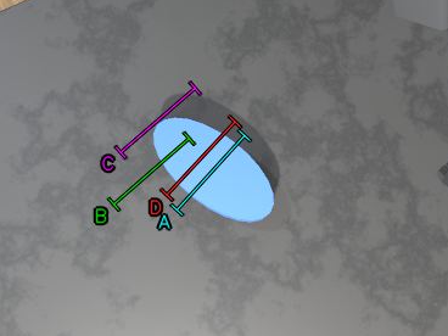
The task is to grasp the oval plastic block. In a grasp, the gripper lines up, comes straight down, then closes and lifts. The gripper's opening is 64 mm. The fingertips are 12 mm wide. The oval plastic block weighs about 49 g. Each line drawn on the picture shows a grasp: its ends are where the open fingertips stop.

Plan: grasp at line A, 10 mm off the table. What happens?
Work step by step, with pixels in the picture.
Open fingertips: (176, 210) and (244, 135)
Way in: clear.
The fingers overlap it by 9 mm from their tips.
Width at the pads: 41 mm
Once gripped, the pads press on it head-on.
Weight: about 49 g
Center of mass: (213, 170), 0 mm horizontally from the middle of where it's gripped
The pads can hold that.
Answer: It's held firmly, and lifts cleanly.
